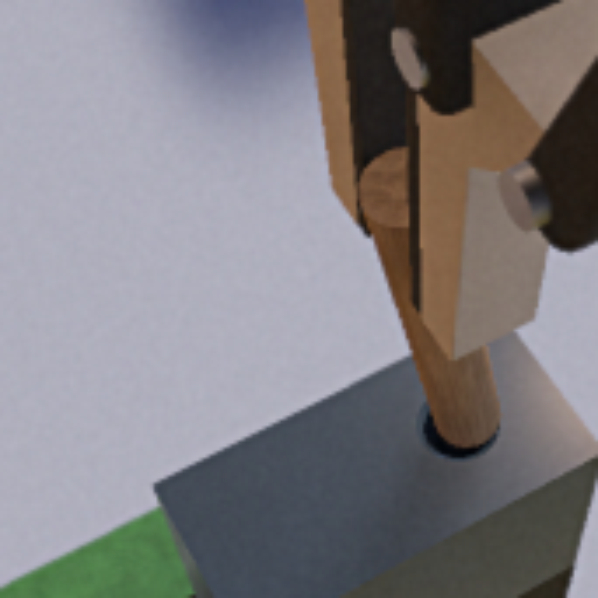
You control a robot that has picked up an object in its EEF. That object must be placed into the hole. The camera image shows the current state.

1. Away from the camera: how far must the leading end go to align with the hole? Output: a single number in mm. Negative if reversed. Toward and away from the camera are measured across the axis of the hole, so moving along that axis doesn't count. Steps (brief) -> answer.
Leading end at (467, 416), hole at (457, 424)
Gap along the axis ≈ 1.0 mm
Pushed straight in, it lands at (467, 419)
Its miss has a component of 5.5 px farther from the camera
Scale that way ≈ 6.37 px/mm
Offset = 5.5 / 6.37 = 0.9 mm
=> -0.9
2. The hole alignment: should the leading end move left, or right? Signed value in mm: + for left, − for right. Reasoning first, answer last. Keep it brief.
Leading end at (467, 416), hole at (457, 424)
Gap along the axis ≈ 1.0 mm
Pushed straight in, it lands at (467, 419)
Its miss has a component of 9.4 px right
Scale that way ≈ 7.29 px/mm
Offset = 9.4 / 7.29 = 1.3 mm
=> 1.3
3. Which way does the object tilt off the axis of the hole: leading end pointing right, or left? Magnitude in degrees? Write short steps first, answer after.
Leading end at (467, 416)
50 mm back along its center line: (414, 225)
If it were straight, that would be at (483, 180)
The difference has a component of 65.7 px left
At about 9.69 px/mm, that's 65.7 / 9.69 = 6.8 mm
Its back end leans asin(6.8 / 50) = 8° that way, so its leading end points right
=> 8° right
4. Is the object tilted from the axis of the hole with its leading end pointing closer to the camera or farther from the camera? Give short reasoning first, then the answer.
Leading end at (467, 416)
50 mm back along its center line: (414, 225)
If it were straight, that would be at (483, 180)
The difference has a component of 44.1 px closer to the camera
At about 7.75 px/mm, that's 44.1 / 7.75 = 5.7 mm
Its back end leans asin(5.7 / 50) = 7° that way, so its leading end points farther from the camera
=> farther
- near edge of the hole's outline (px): (456, 454)
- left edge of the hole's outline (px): (423, 422)
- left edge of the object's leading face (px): (434, 415)
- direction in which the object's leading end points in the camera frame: [0.13, 0.36, 0.92]
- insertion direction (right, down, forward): [-0.01, 0.46, 0.89]
